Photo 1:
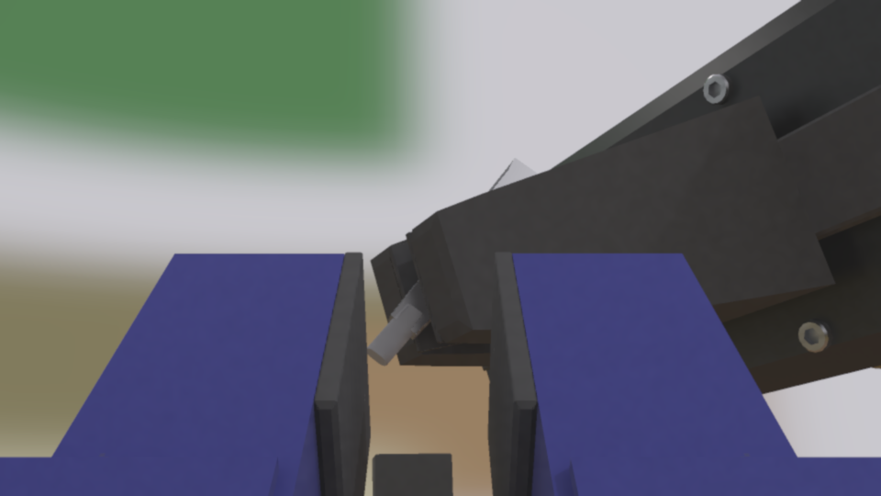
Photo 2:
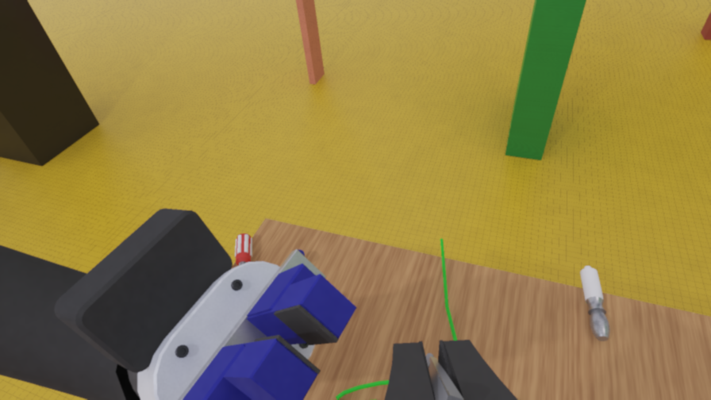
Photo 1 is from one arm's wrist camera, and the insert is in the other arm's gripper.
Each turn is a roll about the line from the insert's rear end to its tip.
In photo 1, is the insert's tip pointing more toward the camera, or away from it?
Toward

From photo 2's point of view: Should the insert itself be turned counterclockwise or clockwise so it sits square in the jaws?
Counterclockwise

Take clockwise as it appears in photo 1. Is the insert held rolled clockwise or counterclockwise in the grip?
Counterclockwise
